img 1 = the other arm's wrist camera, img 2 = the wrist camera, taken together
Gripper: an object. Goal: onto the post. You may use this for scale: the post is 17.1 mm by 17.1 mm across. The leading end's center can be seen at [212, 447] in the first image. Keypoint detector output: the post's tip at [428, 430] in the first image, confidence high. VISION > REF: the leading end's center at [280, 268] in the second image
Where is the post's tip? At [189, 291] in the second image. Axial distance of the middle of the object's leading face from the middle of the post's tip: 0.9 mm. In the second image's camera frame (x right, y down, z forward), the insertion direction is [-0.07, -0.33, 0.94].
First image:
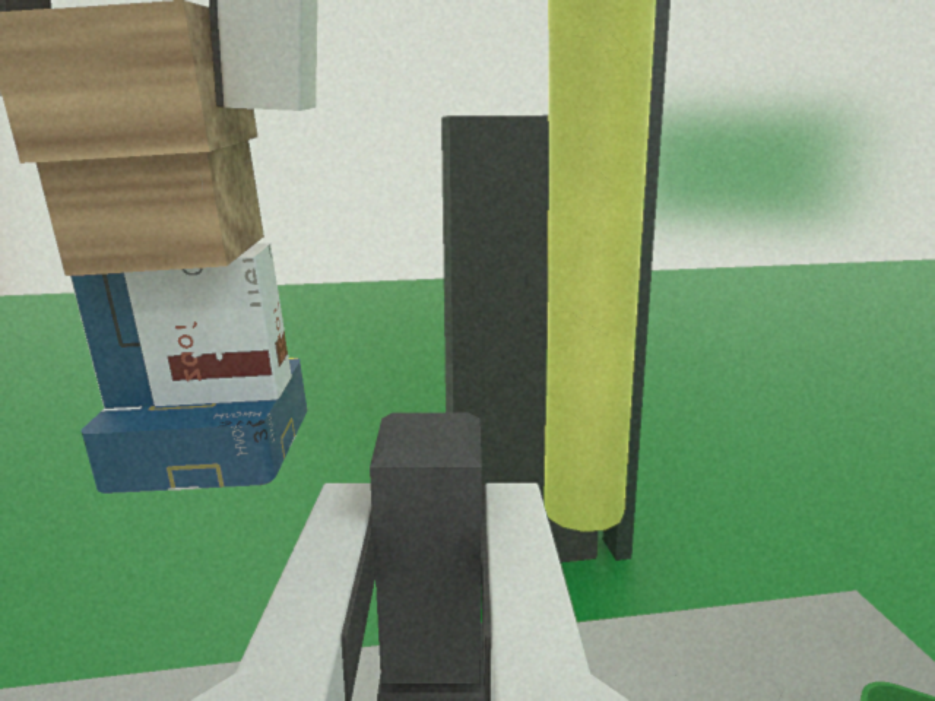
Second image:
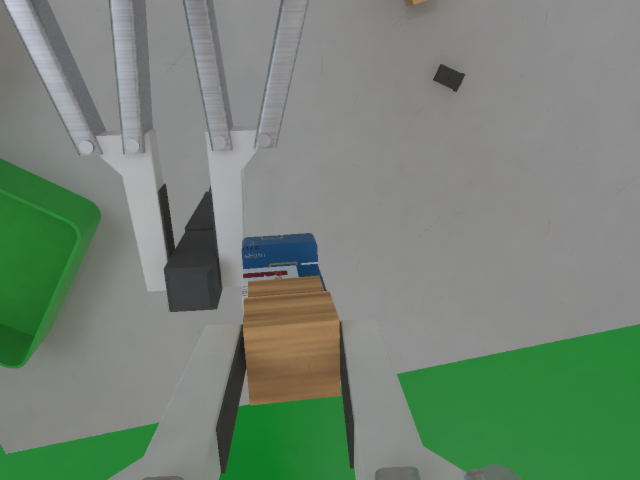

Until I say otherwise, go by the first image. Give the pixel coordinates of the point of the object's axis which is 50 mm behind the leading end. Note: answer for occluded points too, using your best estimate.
[141, 100]
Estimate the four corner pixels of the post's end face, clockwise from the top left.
[391, 412], [468, 412], [468, 449], [383, 449]
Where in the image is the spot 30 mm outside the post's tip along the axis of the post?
[424, 247]
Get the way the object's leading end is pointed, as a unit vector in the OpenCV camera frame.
[0.06, 0.94, 0.35]
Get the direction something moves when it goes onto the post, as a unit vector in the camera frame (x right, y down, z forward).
[0.00, 0.94, 0.35]
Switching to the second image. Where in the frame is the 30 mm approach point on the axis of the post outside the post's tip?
[172, 334]
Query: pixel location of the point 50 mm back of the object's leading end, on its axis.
[290, 341]
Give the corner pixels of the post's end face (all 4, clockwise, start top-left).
[168, 275], [206, 273], [210, 307], [173, 309]
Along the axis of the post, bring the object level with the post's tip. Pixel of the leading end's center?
[280, 267]
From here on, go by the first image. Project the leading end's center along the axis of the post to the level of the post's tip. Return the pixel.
[212, 452]
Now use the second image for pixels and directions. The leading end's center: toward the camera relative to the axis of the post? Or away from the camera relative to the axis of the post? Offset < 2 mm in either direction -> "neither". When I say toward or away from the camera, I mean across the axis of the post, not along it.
toward
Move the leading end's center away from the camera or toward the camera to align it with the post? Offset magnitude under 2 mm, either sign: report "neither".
away
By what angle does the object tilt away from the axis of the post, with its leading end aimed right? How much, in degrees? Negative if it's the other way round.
-3
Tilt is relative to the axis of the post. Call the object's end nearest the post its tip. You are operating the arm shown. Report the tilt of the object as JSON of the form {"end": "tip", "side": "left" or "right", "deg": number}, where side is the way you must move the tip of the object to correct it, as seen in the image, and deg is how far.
{"end": "tip", "side": "right", "deg": 3}
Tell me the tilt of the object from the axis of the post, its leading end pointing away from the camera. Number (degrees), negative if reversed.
+1
